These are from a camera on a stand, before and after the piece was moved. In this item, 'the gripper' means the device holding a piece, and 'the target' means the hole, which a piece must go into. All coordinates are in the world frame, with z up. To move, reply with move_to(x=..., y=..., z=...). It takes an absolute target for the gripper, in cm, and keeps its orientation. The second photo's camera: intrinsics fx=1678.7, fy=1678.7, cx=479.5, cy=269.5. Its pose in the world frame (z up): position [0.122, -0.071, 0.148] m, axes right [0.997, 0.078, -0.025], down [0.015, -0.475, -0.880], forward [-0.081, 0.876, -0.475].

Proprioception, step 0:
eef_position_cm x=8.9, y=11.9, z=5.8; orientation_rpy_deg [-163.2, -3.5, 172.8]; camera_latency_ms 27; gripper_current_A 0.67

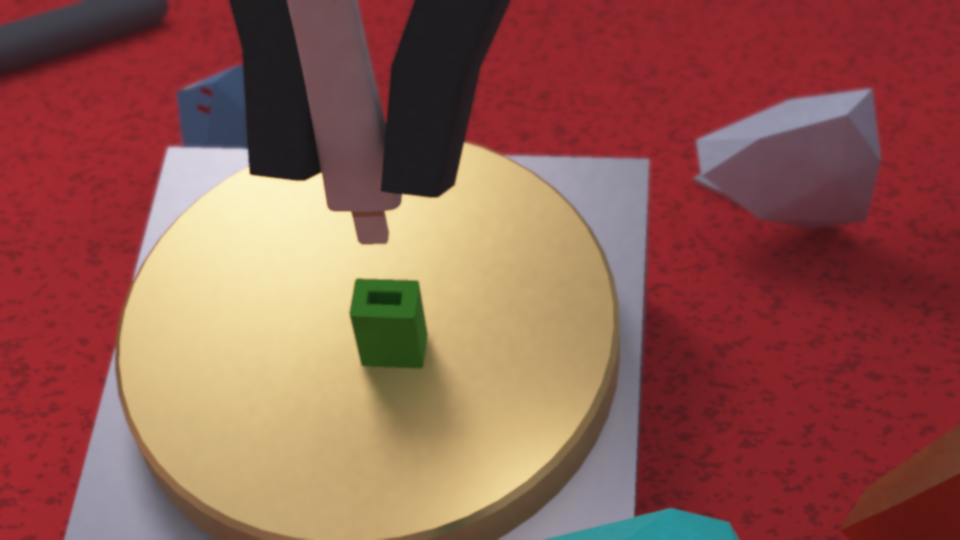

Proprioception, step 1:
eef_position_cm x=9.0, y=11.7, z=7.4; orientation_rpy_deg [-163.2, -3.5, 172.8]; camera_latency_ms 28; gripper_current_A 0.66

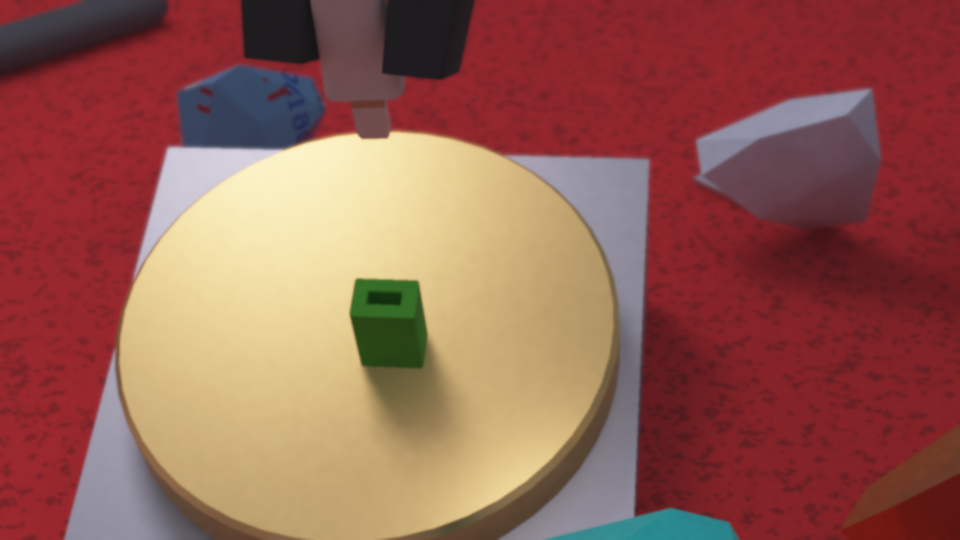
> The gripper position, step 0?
x=8.9, y=11.9, z=5.8
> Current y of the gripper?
11.7
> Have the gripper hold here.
move_to(x=9.0, y=11.7, z=7.4)
